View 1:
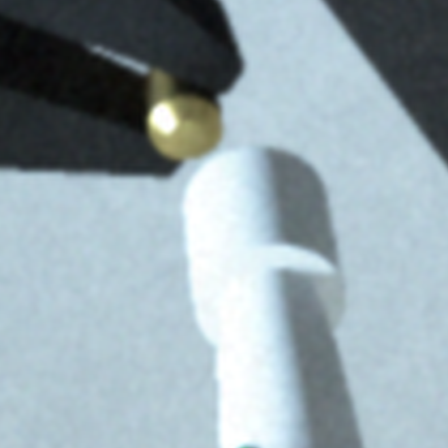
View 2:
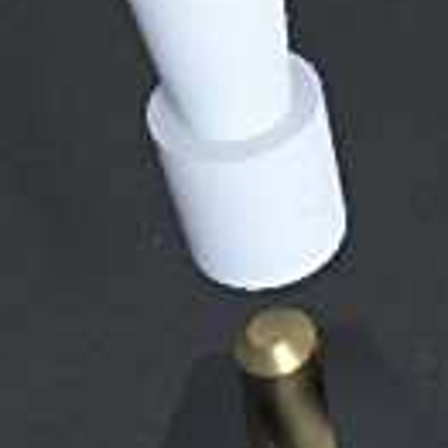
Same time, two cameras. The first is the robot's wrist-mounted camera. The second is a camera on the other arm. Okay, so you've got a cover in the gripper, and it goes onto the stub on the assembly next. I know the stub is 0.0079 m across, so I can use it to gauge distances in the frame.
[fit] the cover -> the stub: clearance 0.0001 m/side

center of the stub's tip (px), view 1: [187, 138]
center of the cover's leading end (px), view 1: [257, 203]
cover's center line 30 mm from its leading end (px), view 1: [285, 397]
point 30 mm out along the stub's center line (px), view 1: [201, 313]
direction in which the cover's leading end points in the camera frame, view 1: [-0.18, -0.73, 0.66]
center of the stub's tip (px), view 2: [270, 329]
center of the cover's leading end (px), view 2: [267, 229]
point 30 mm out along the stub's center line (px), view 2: [189, 103]
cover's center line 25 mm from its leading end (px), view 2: [214, 25]
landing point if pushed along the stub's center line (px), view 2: [274, 251]
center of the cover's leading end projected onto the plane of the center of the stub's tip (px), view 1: [254, 185]
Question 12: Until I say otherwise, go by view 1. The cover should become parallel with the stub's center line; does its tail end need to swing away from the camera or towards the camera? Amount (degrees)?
towards, 3.2°
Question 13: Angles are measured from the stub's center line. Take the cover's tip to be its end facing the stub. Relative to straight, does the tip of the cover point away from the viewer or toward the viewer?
toward
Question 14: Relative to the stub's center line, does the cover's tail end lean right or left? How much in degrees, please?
right, 0.8°
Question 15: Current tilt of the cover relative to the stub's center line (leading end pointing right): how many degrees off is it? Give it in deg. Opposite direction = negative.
-0.8
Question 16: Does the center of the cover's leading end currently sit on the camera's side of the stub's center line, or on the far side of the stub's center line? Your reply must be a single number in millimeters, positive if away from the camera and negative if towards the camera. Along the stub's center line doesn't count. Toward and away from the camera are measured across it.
7
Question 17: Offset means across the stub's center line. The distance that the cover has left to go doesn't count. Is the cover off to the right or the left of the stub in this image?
The right
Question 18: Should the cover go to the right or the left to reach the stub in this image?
The left
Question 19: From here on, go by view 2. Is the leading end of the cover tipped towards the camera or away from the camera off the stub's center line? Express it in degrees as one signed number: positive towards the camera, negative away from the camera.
2.1
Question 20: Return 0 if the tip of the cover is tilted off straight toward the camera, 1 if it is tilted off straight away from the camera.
0
